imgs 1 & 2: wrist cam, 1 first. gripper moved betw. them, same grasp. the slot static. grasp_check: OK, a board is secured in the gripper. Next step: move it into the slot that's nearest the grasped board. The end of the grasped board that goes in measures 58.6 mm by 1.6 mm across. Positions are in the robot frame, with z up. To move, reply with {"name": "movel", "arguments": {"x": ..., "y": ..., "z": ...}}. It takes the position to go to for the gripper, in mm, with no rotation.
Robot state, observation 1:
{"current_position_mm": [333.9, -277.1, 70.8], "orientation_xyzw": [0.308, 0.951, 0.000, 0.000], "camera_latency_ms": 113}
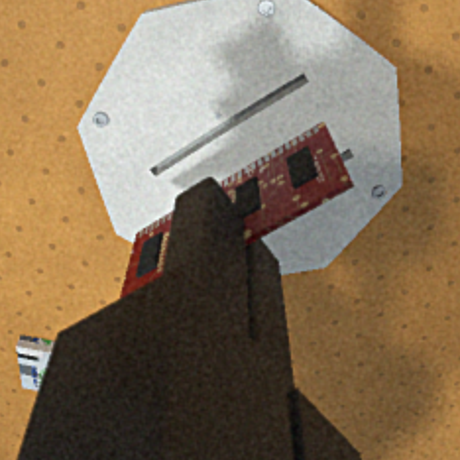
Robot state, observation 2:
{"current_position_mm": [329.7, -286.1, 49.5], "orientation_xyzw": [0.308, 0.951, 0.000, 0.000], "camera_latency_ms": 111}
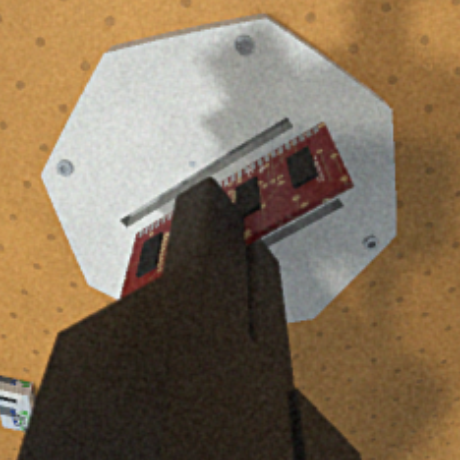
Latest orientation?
[0.308, 0.951, 0.000, 0.000]

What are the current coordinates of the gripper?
[329.7, -286.1, 49.5]

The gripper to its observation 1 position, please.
{"name": "movel", "arguments": {"x": 333.9, "y": -277.1, "z": 70.8}}
